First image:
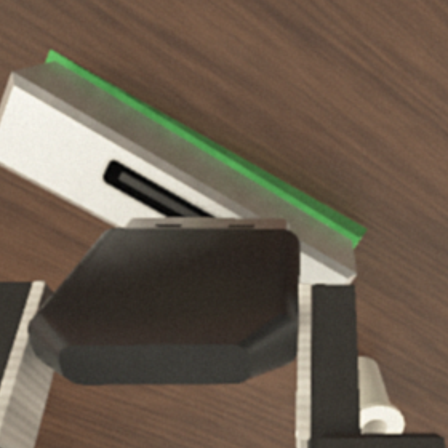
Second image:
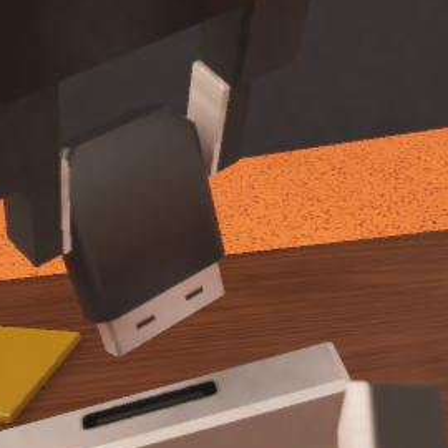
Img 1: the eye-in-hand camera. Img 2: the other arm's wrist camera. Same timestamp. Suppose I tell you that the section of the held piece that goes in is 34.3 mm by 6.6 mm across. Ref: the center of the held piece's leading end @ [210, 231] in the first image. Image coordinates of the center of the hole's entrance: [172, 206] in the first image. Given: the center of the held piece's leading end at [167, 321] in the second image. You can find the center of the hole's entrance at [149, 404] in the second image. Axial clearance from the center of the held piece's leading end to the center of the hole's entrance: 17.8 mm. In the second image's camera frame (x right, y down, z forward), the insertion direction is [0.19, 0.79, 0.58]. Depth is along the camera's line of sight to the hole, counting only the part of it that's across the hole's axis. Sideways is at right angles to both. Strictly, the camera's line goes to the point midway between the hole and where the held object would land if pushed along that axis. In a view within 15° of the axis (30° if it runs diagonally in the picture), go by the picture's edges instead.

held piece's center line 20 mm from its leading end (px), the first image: [193, 272]
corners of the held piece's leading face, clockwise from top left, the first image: [127, 216], [288, 217], [289, 245], [132, 245]
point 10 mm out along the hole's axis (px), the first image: [162, 221]
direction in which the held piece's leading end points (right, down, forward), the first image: [-0.04, -0.50, 0.87]
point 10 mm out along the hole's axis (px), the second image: [138, 372]
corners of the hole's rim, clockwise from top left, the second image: [82, 415], [214, 379], [218, 394], [82, 431]
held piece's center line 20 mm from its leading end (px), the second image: [146, 247]
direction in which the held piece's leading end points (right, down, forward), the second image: [0.18, 0.79, 0.58]
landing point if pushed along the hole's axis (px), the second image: [185, 379]
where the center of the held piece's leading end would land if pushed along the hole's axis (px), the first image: [222, 204]
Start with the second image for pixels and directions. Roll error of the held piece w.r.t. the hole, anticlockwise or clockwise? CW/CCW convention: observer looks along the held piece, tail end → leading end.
anticlockwise
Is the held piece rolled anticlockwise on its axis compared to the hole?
yes
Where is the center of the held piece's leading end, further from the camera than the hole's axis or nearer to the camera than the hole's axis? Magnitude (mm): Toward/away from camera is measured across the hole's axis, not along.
6 mm further
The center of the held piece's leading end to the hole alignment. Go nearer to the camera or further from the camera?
nearer
